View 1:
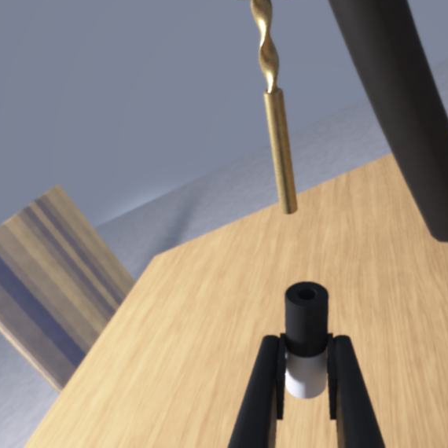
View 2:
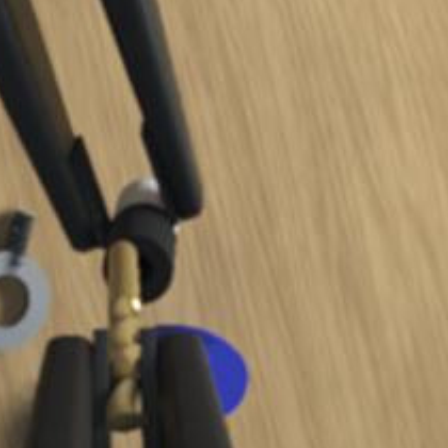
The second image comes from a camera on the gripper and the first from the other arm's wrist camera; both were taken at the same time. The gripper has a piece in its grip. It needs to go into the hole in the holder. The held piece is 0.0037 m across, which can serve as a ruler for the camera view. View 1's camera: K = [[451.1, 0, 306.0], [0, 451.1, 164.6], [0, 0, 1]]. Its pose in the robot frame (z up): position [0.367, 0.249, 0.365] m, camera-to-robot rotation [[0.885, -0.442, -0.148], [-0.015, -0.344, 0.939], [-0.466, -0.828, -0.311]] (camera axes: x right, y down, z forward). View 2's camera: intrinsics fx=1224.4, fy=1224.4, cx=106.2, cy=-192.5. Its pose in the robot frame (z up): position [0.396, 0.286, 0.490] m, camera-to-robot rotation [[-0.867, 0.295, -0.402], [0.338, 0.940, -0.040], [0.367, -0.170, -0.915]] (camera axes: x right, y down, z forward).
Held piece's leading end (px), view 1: (289, 211)
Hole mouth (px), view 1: (306, 293)
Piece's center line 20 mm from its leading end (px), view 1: (277, 123)
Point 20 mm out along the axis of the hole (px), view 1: (306, 225)
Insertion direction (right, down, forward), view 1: [0.00, 0.94, 0.34]
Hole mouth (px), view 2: (137, 269)
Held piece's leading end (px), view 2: (122, 254)
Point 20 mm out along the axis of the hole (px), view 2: (130, 320)
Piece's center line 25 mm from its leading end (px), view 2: (123, 307)
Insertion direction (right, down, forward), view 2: [0.08, 0.01, 1.00]
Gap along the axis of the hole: 3.01 cm
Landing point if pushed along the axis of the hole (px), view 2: (135, 189)
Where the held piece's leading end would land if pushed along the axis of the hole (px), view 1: (290, 324)

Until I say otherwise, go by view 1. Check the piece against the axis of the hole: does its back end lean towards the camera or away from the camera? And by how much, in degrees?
4.1° towards

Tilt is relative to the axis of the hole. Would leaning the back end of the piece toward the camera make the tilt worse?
Yes

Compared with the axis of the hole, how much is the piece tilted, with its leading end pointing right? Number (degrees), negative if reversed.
+6.1

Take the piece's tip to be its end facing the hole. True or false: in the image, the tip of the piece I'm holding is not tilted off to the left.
True

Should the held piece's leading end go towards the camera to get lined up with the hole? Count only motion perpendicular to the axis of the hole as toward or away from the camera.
No

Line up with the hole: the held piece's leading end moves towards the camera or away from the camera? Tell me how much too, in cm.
1.23 cm away

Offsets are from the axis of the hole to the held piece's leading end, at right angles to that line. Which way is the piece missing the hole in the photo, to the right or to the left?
It's missing it to the left.

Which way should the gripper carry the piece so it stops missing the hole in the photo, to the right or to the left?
It should carry it to the right.

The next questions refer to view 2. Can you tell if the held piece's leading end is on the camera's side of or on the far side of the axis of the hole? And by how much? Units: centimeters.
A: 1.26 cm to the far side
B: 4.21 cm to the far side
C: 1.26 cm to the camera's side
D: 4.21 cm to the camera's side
C
